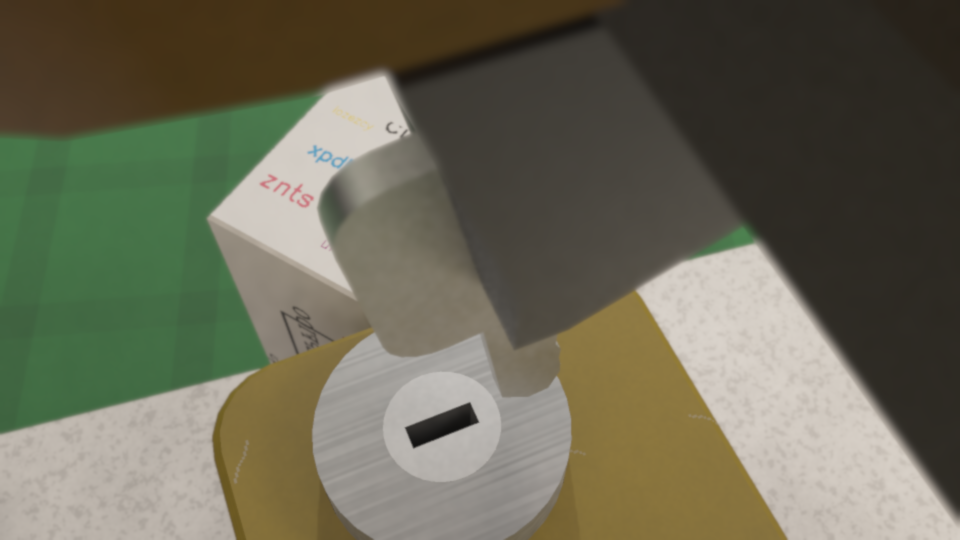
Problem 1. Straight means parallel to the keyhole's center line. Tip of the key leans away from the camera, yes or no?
Yes
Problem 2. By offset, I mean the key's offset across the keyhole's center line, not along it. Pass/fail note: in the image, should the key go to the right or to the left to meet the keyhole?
To the left
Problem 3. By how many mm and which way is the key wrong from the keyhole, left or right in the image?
10.2 mm right
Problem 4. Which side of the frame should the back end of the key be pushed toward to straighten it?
Right
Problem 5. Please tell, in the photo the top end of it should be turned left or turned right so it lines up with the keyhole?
right
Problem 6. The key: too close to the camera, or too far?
Too far
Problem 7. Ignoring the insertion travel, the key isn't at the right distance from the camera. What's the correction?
Bring it closer to the camera.
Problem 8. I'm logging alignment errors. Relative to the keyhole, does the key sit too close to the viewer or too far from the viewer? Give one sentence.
It sits too far from the viewer.
